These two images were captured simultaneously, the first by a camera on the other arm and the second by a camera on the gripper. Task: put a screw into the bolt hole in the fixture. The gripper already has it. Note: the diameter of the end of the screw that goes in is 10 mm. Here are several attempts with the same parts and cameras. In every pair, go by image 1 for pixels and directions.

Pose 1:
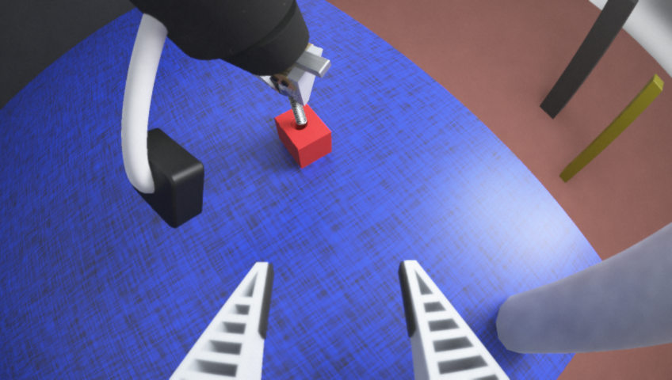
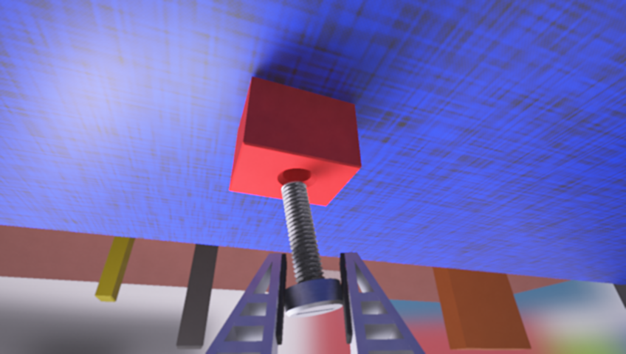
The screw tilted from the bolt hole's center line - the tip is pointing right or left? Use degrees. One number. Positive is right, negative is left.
+7

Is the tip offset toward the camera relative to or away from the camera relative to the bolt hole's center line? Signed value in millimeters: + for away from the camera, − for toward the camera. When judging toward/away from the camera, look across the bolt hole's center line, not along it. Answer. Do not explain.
+0.4

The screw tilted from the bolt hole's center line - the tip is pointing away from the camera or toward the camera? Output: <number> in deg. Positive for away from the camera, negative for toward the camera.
-8
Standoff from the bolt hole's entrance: 2.5 mm

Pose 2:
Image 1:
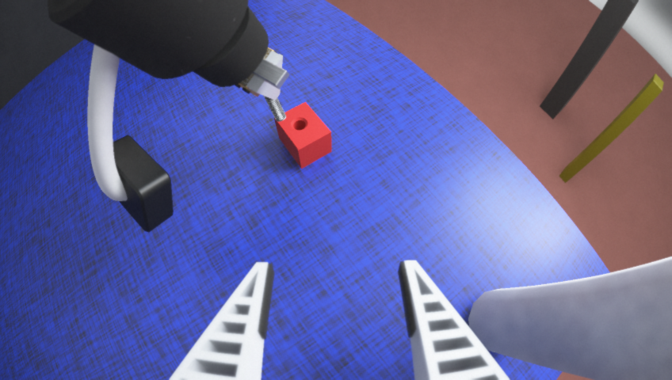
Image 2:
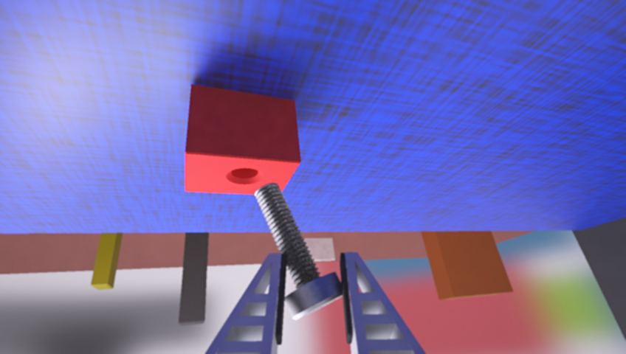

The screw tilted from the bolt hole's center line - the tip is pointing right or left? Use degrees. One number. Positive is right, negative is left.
+12

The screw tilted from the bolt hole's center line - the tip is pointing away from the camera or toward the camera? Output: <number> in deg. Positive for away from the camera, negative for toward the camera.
-16
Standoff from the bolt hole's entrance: 11.8 mm

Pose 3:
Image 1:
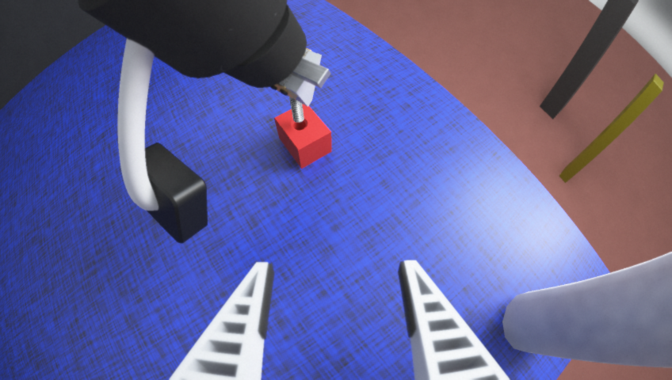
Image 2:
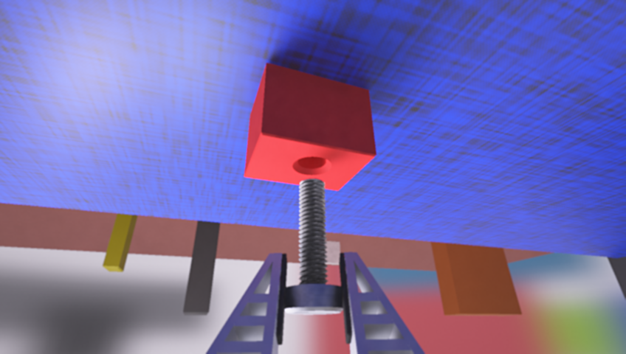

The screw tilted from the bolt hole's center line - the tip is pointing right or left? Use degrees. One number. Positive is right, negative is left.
0

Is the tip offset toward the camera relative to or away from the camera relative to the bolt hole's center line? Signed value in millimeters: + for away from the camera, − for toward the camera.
0.0

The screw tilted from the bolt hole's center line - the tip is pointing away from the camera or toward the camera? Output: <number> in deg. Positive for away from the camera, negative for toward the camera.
0
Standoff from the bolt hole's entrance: 7.4 mm

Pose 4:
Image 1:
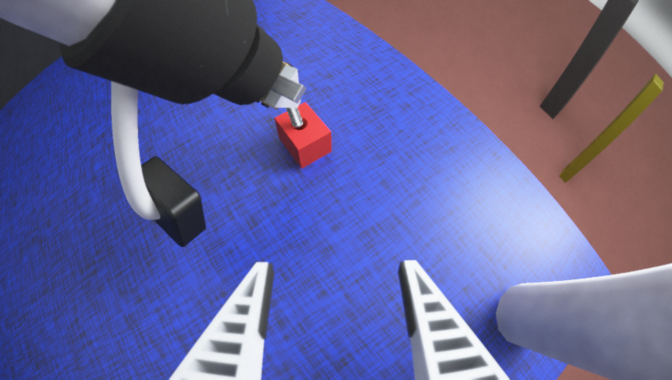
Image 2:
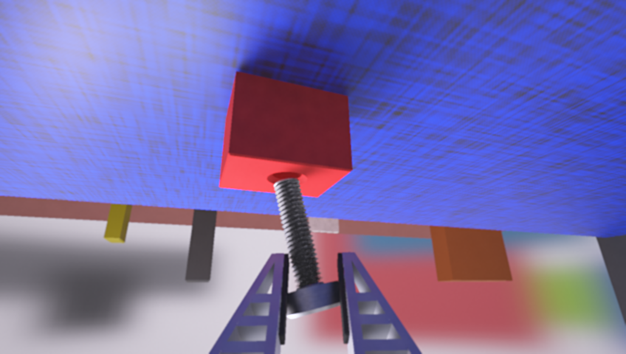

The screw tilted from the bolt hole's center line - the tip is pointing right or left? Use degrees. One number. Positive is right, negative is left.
+9

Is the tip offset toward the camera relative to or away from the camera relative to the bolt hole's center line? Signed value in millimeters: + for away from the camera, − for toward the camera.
-1.3

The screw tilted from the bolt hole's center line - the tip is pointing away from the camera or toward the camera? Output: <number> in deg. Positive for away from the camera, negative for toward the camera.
-9
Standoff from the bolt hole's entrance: 2.0 mm

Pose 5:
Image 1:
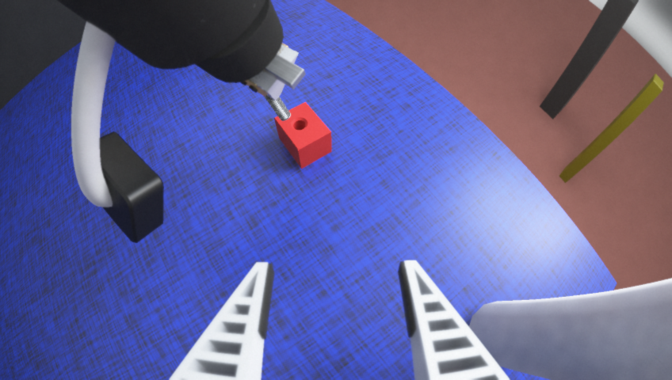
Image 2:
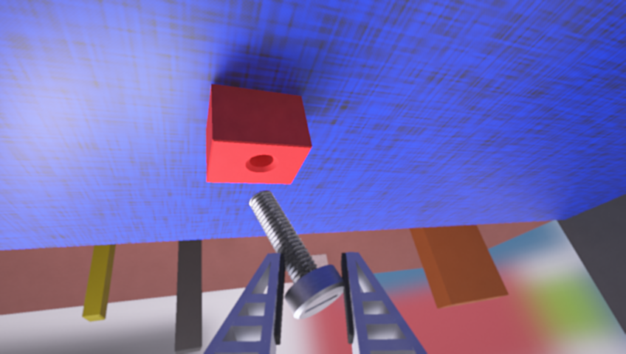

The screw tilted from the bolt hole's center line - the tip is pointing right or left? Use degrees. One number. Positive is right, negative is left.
+19

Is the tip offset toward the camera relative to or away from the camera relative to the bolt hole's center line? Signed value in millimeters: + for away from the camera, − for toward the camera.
-10.7

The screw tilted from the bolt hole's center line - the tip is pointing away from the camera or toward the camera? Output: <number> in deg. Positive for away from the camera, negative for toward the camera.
-11
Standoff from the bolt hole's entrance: 25.3 mm

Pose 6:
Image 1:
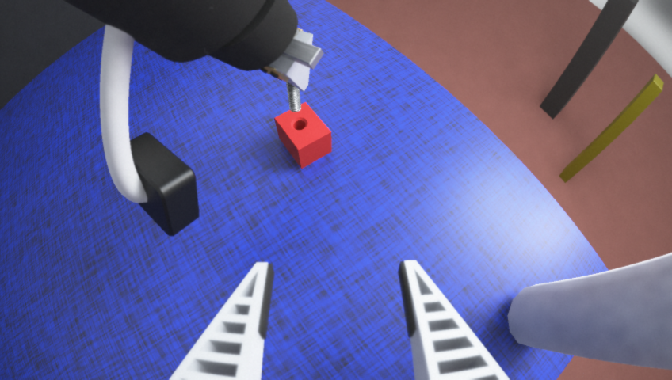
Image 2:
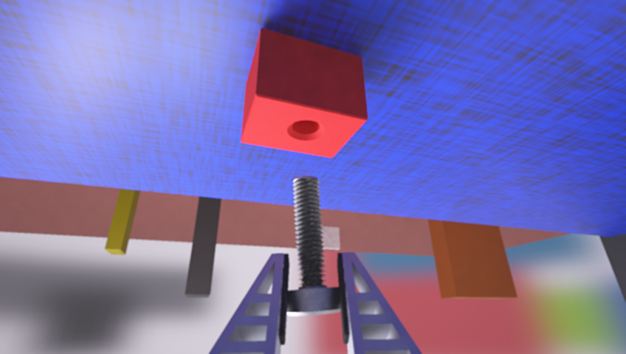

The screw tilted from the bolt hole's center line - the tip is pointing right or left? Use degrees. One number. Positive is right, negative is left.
-1

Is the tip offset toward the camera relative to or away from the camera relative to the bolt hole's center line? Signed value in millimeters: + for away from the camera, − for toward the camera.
-1.2

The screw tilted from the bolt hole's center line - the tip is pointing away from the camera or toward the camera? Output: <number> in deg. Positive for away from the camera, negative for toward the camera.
-6
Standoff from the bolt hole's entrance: 22.7 mm
